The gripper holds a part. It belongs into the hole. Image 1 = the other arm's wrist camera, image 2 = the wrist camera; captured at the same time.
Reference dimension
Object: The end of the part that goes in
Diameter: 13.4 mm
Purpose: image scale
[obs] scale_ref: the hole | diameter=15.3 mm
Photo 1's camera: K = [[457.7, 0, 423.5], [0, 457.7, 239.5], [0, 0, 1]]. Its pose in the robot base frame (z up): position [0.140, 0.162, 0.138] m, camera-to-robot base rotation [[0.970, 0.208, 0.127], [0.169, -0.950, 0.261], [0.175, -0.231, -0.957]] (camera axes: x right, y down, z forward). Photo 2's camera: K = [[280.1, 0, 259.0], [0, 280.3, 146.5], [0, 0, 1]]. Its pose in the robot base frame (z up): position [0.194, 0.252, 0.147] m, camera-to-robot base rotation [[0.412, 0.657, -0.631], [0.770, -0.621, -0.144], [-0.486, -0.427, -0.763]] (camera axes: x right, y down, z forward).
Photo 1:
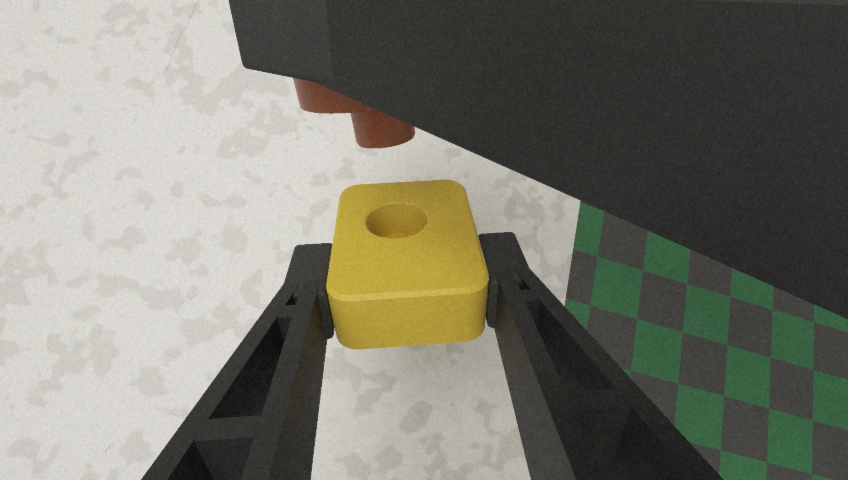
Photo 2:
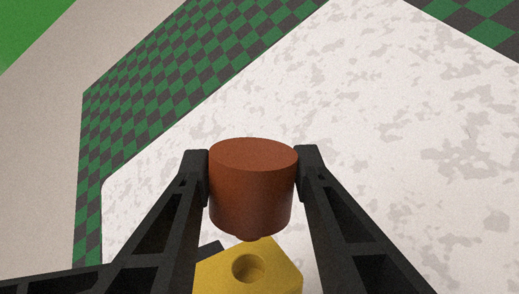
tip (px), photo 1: (386, 139)
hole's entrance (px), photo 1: (396, 218)
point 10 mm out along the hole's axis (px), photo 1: (393, 184)
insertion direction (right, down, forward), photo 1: [0.02, 0.79, 0.61]
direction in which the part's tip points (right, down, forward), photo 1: [0.12, 0.87, 0.48]
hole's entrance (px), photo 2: (248, 267)
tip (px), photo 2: (248, 231)
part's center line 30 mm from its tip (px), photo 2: (252, 167)
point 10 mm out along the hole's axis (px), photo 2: (248, 252)
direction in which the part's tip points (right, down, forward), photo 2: [-0.07, 0.93, 0.36]
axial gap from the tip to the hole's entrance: 20.8 mm
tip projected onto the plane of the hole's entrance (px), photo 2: (250, 264)
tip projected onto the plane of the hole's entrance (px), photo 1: (392, 215)

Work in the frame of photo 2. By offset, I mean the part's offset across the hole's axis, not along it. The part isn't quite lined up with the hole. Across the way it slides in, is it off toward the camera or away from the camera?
away

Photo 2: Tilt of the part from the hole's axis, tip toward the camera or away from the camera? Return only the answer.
toward

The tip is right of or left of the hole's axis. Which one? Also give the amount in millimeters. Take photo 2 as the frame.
right, 0.8 mm

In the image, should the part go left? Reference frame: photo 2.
Yes

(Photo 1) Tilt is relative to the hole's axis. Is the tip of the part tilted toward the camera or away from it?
toward

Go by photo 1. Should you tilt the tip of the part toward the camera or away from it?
away
